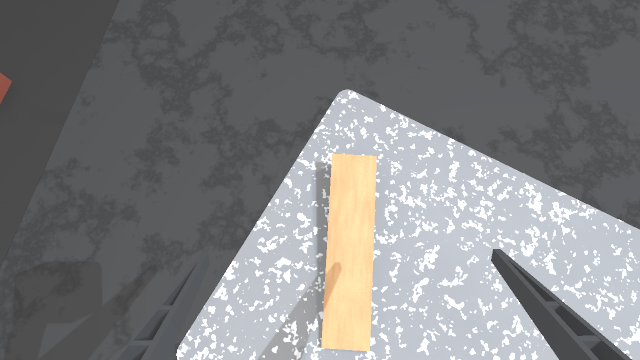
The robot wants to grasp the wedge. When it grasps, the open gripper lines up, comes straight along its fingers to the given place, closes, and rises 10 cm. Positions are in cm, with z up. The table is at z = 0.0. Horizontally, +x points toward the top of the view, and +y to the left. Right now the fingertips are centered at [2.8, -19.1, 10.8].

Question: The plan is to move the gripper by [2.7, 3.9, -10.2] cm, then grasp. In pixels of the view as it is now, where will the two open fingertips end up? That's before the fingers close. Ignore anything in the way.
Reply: [197, 234] and [353, 233]

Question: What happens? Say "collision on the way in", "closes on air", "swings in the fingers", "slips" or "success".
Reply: collision on the way in
